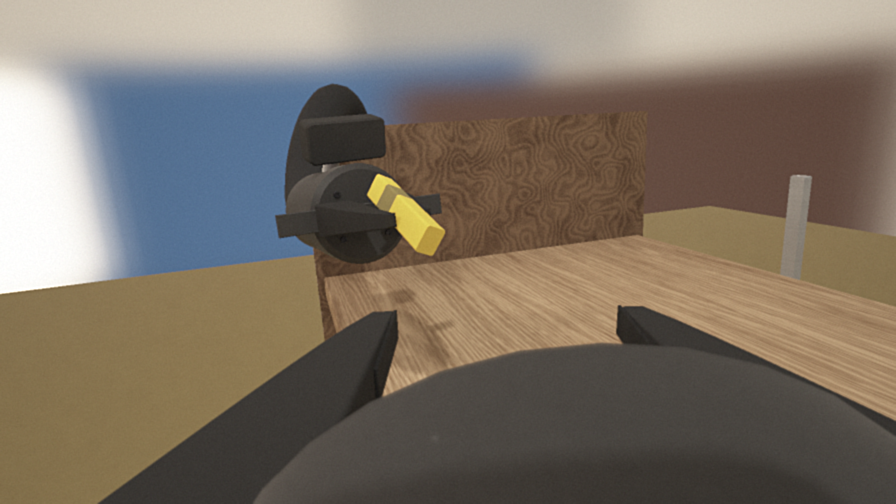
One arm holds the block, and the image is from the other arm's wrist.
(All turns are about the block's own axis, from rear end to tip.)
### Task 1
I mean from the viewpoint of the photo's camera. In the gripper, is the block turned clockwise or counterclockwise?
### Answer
Clockwise
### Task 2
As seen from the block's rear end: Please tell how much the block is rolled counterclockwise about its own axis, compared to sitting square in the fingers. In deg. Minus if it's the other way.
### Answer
+26
